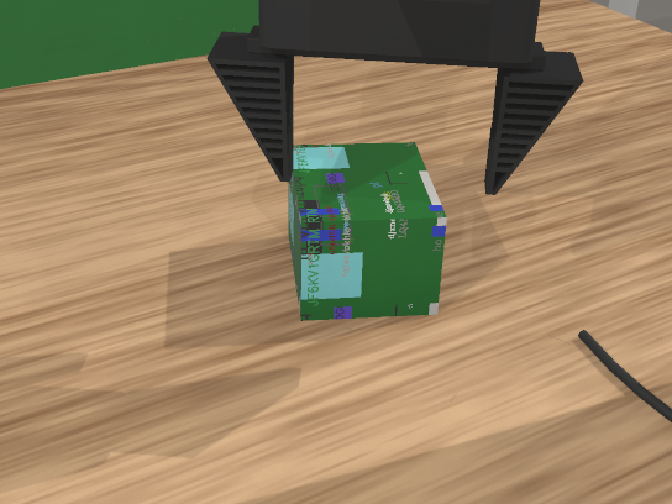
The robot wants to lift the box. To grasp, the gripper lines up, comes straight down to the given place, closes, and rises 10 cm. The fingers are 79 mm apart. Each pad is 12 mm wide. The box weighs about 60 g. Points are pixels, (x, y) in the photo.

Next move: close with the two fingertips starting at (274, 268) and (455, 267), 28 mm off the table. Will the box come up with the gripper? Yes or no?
Yes
